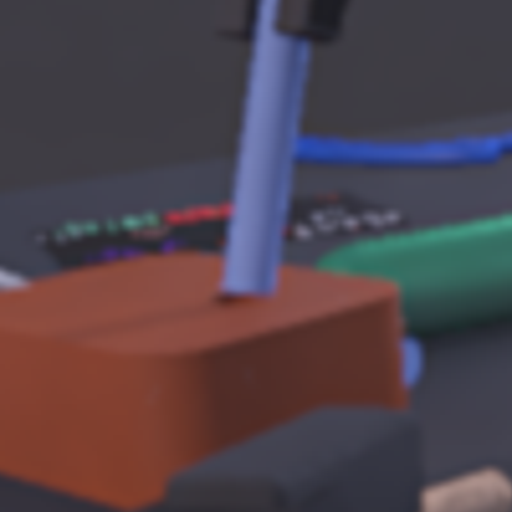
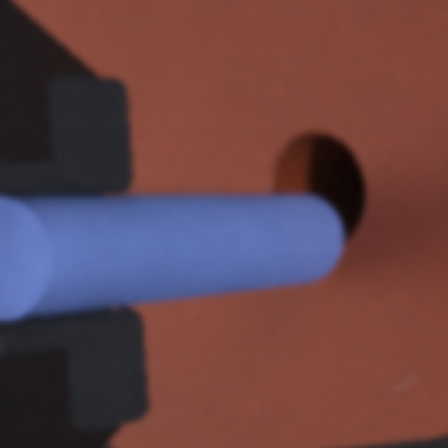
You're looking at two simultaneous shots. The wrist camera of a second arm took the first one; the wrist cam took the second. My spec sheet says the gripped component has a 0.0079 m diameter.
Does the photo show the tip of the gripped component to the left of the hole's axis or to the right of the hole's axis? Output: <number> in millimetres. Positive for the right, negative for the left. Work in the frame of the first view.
1
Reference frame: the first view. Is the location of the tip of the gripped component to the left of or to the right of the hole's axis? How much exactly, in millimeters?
right, 1 mm
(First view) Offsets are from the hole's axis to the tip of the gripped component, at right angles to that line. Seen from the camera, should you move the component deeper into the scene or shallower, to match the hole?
Deeper
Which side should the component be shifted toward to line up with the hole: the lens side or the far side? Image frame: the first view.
the far side
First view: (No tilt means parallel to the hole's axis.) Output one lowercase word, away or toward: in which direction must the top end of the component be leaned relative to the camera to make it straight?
toward
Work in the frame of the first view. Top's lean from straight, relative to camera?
10° away from the camera.
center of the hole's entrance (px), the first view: (240, 295)
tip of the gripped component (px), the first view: (248, 291)
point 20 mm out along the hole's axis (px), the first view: (229, 170)
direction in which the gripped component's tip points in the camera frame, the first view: [-0.13, 0.99, -0.06]
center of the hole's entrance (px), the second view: (316, 191)
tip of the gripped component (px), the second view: (301, 238)
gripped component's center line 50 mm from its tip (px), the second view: (32, 256)
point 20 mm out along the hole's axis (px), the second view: (168, 204)
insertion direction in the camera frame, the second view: [0.64, -0.12, 0.76]
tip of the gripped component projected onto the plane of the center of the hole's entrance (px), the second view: (309, 237)
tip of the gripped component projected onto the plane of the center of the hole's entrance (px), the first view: (249, 299)
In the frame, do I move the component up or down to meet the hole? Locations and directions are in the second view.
up
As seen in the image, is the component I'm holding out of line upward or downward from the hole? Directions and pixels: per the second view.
downward
